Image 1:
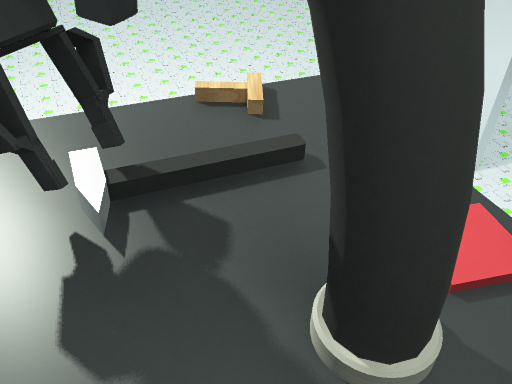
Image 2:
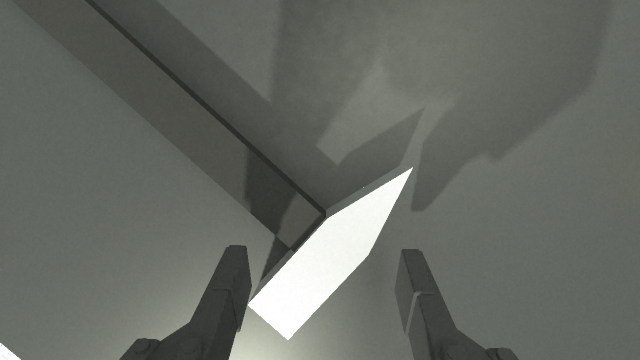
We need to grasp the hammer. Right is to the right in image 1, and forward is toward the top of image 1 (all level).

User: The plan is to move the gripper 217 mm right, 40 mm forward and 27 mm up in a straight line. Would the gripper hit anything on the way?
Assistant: No
